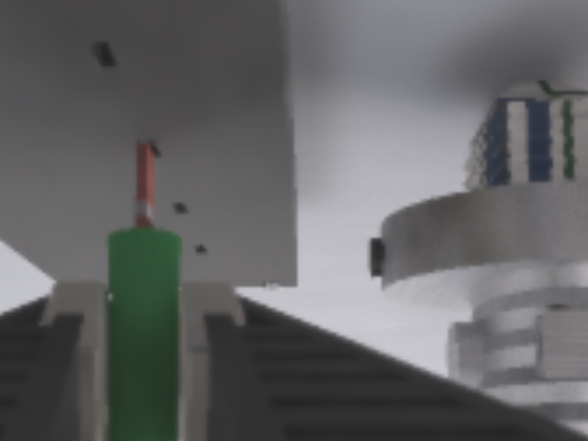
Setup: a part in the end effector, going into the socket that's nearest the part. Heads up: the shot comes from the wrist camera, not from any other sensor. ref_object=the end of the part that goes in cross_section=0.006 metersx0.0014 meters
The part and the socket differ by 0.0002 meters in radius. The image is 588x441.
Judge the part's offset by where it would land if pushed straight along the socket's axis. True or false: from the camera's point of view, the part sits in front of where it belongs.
True
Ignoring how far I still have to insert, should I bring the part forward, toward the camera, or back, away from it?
I should bring it back.
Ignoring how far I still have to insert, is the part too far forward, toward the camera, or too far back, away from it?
It's too far forward.
